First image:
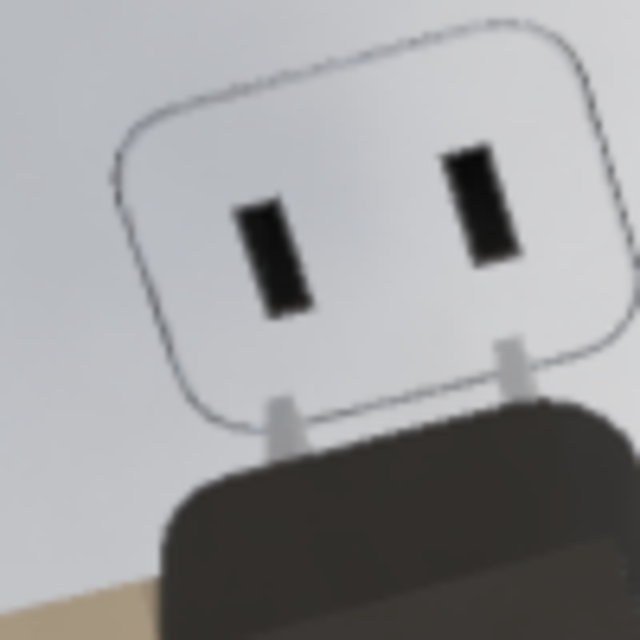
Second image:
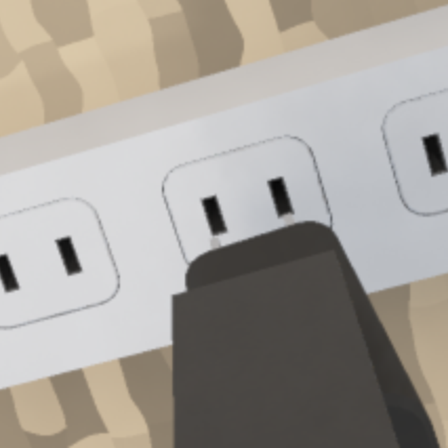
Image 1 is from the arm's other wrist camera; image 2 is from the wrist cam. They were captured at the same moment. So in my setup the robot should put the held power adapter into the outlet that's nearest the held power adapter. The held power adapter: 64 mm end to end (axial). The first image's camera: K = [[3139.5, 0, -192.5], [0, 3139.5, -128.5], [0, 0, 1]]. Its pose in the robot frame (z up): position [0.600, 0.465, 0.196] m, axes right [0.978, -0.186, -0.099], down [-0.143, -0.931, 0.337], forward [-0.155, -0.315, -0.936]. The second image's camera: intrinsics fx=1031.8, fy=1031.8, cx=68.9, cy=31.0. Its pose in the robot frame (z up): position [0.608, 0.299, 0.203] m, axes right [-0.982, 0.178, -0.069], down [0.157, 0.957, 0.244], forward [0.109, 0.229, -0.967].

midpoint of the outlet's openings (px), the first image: (376,232)
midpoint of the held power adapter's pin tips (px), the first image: (408,412)
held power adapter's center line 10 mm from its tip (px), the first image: (417,512)
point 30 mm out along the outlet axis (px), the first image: (418,494)
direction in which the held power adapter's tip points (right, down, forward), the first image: [0.13, -0.35, 0.93]
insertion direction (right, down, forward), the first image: [0.10, -0.34, 0.94]
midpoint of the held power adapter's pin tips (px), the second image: (255,241)
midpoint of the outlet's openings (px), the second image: (247,206)
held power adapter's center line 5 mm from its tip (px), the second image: (259,254)
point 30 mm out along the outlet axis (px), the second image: (266,284)
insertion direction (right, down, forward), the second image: [0.07, -0.24, 0.97]
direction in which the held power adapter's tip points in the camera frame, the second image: [0.04, -0.23, 0.97]
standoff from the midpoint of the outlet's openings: 18.5 mm
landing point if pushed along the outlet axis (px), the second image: (245,197)
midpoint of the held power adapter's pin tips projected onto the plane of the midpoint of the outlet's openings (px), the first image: (383,259)

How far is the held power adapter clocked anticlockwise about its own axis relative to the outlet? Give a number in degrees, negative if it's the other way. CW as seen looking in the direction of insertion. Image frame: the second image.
2

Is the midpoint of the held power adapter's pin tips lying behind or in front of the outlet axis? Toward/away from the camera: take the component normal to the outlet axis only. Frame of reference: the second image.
in front

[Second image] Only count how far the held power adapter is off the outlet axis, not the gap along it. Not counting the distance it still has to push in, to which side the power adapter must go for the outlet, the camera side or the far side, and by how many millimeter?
To the far side, 1.8 mm.
